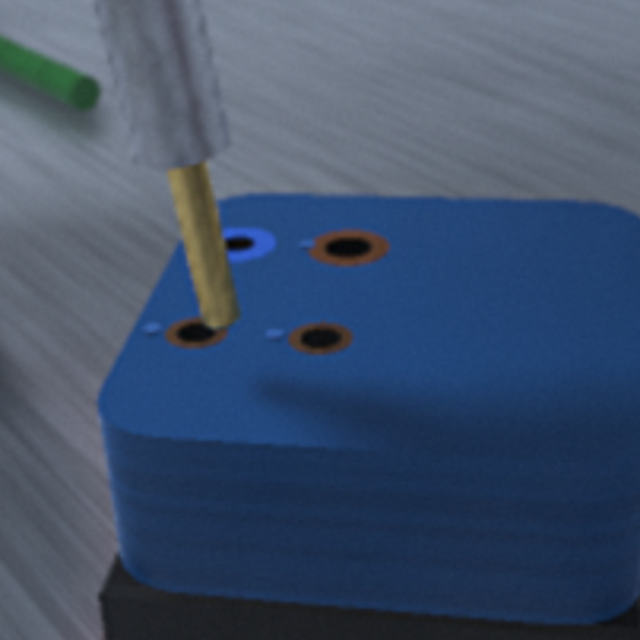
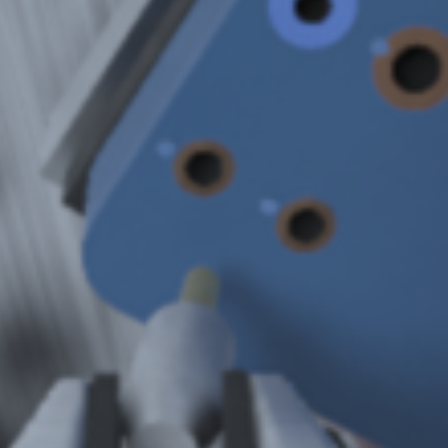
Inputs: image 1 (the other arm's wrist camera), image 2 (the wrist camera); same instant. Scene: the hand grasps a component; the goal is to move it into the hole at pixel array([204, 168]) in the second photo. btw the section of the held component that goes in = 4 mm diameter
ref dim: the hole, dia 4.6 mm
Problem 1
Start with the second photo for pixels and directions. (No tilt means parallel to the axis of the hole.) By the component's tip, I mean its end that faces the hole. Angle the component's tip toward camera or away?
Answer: toward

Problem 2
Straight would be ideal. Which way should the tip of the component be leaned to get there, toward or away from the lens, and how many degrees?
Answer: Toward the lens, 7.0°

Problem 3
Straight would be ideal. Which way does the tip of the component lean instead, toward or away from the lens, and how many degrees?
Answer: Away from the lens, 7.0°

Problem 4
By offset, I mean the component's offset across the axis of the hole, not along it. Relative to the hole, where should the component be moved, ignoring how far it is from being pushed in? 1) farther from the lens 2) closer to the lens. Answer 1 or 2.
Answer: 2

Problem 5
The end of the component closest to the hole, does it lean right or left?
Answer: It leans right.

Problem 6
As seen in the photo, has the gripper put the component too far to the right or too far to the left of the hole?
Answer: It has put it too far to the left.

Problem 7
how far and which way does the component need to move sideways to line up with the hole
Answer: 1.0 mm right

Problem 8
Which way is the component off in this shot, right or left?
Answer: It's off to the left.
